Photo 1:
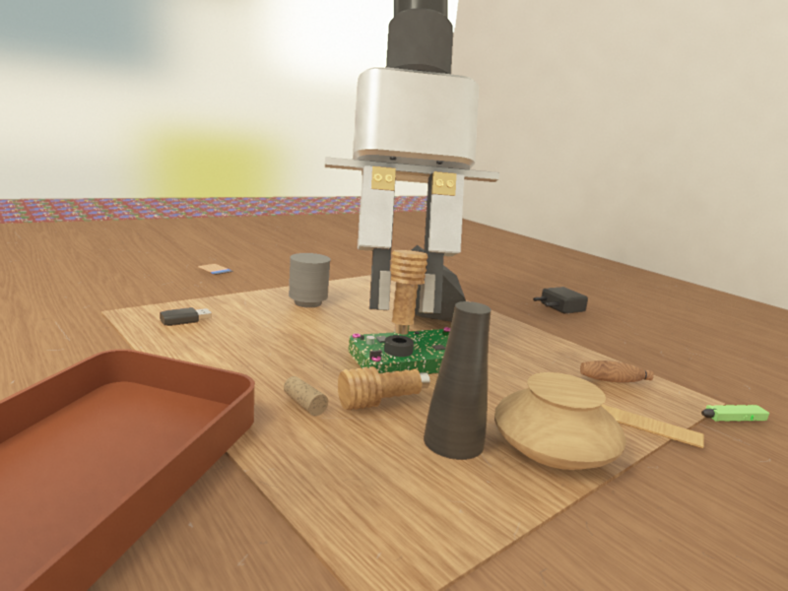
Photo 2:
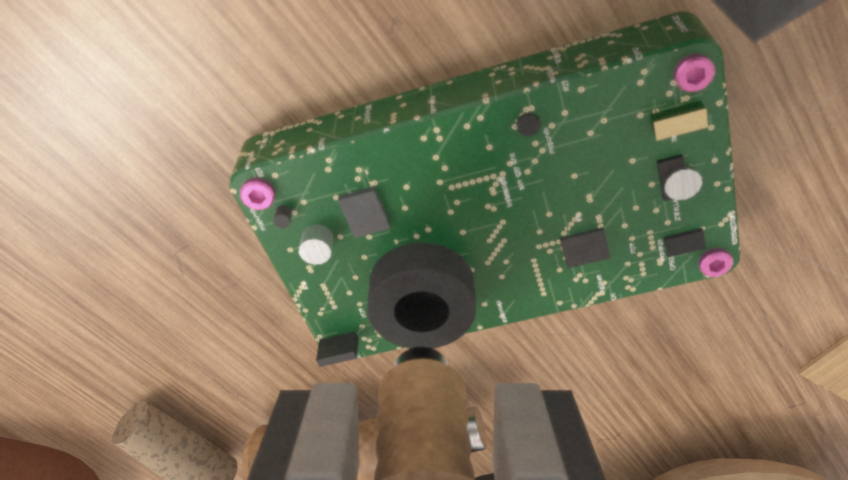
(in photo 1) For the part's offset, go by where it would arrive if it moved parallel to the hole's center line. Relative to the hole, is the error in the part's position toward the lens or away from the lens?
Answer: Toward the lens
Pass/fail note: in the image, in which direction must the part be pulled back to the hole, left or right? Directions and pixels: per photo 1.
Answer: Left
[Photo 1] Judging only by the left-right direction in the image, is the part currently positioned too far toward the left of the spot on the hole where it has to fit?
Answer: No
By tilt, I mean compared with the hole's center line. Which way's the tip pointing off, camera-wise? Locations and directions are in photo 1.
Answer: Toward the camera.
